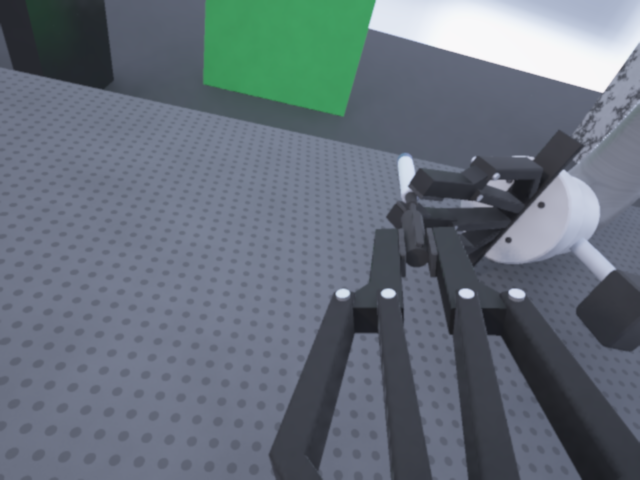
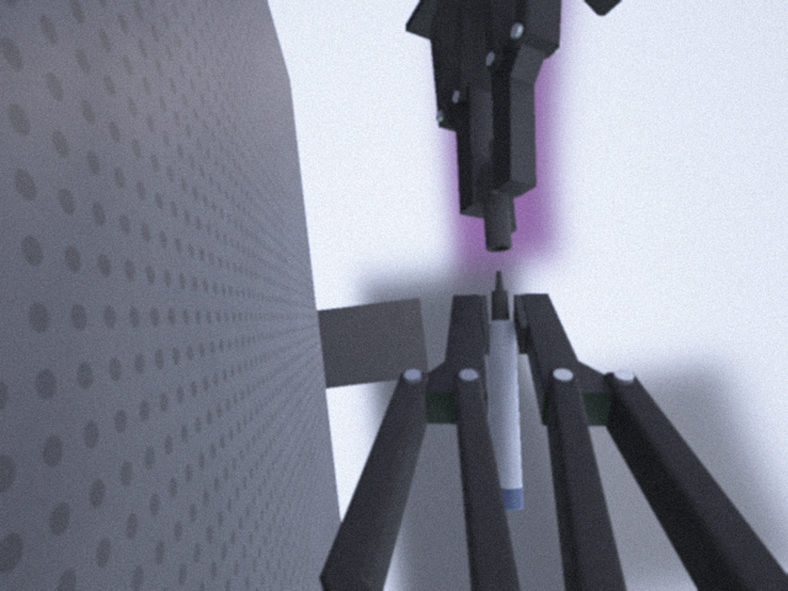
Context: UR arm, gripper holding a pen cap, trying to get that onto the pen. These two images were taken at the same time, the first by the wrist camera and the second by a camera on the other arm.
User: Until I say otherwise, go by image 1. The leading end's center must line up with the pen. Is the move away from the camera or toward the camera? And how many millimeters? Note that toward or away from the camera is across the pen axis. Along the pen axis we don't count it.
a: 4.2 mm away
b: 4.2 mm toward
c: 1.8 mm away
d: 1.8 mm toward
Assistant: c
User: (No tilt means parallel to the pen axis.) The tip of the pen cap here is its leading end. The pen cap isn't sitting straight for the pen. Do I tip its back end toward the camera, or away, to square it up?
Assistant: Toward
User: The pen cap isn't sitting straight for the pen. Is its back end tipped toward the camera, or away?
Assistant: Away
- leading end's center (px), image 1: (411, 218)
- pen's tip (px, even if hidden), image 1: (413, 212)
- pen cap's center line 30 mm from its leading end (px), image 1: (416, 253)
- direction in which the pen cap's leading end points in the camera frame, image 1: [0.12, -0.56, 0.82]
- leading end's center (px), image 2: (499, 248)
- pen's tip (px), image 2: (498, 271)
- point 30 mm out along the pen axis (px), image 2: (495, 195)
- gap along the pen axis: 9.3 mm
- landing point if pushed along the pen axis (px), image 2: (500, 272)
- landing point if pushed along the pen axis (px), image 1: (410, 209)
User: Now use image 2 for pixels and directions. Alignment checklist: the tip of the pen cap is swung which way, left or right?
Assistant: right
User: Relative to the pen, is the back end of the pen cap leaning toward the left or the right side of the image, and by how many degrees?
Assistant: Toward the left side, 2 degrees
